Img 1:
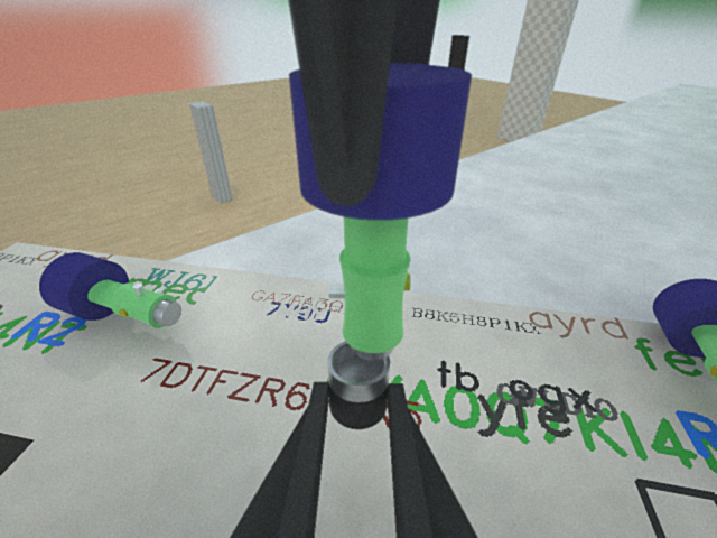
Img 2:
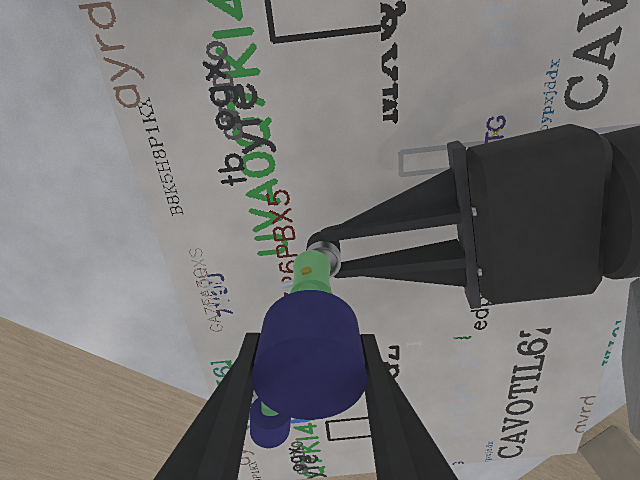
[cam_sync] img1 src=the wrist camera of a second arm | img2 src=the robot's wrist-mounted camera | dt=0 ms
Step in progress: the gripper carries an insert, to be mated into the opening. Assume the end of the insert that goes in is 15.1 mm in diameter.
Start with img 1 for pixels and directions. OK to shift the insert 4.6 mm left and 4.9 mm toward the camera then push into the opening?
No. Swing the insert's rear end 2.6 deg away from the camera, pivoting on its tip. Then make that move, and guide it straight in.
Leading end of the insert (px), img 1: (372, 344)
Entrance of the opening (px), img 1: (358, 360)
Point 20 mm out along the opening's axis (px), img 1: (359, 314)
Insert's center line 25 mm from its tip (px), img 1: (374, 286)
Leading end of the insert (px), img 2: (311, 261)
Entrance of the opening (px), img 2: (322, 263)
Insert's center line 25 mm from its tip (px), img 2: (311, 285)
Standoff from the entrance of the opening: 2.9 mm
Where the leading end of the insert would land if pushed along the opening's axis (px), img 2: (312, 258)
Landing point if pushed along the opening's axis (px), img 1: (372, 350)
